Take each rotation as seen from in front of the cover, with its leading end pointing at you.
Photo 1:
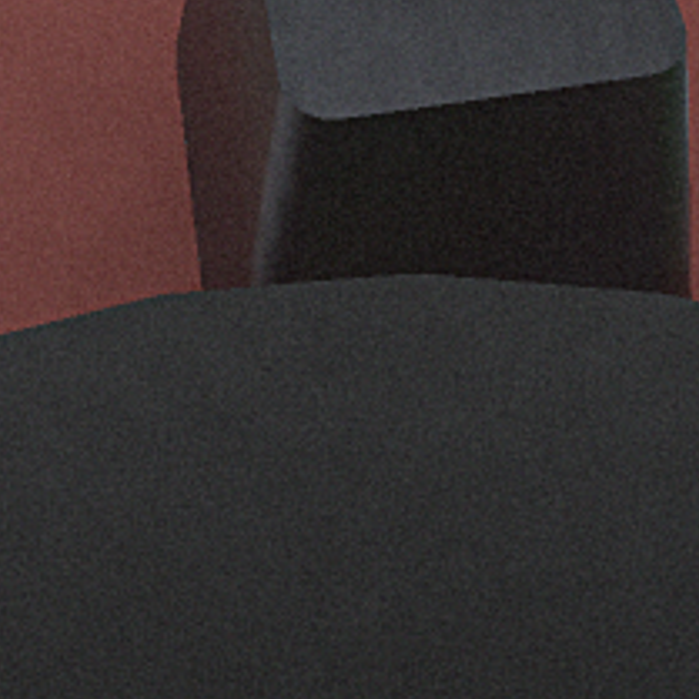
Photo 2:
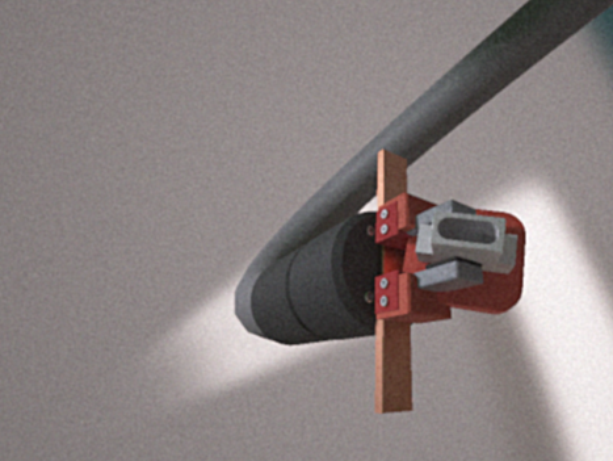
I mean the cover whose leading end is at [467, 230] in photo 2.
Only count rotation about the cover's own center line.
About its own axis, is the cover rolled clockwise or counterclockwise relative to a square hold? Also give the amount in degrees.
10.9° clockwise
